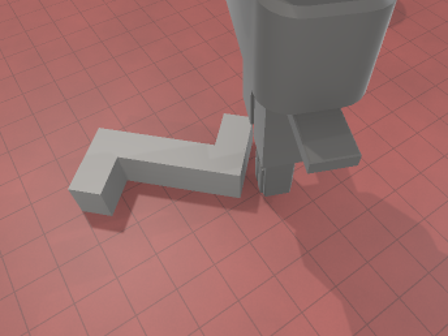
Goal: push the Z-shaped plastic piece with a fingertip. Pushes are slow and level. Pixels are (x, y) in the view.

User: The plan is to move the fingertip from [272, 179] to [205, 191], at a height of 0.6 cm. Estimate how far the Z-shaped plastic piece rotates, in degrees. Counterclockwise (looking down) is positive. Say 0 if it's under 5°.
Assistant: -9
